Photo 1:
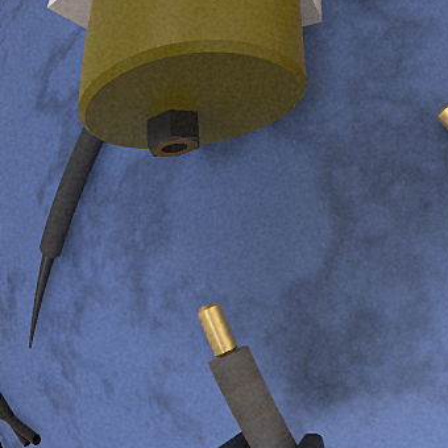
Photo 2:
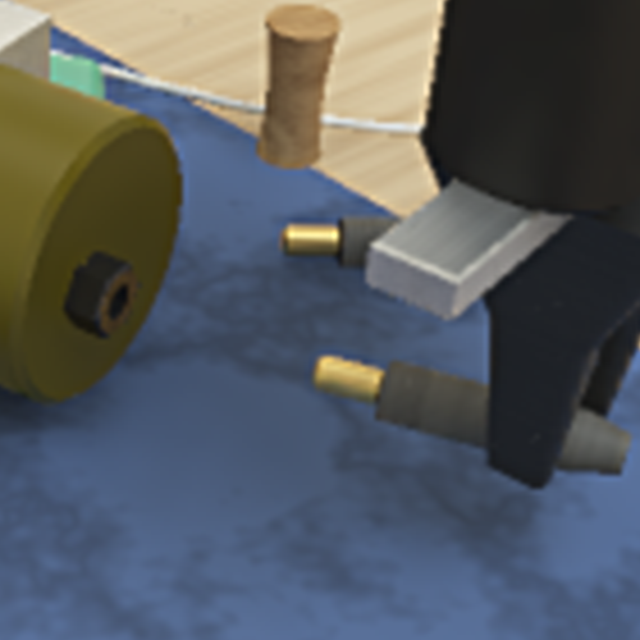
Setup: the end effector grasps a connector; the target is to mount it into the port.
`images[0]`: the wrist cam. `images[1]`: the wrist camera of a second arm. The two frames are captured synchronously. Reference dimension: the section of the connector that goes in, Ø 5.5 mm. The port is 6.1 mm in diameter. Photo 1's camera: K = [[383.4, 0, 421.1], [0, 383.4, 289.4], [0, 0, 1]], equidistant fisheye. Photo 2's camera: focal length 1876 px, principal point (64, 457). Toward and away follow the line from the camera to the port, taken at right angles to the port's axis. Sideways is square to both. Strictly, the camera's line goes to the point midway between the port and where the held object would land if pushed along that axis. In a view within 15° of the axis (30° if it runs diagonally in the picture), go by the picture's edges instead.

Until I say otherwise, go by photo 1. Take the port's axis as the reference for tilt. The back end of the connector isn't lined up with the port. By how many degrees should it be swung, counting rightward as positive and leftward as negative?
-10°
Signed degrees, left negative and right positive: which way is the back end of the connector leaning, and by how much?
+10°
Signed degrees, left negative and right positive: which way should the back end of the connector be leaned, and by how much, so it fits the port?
-10°
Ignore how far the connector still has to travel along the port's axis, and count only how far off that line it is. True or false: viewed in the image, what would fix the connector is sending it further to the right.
False
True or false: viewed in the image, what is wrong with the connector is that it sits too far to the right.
True
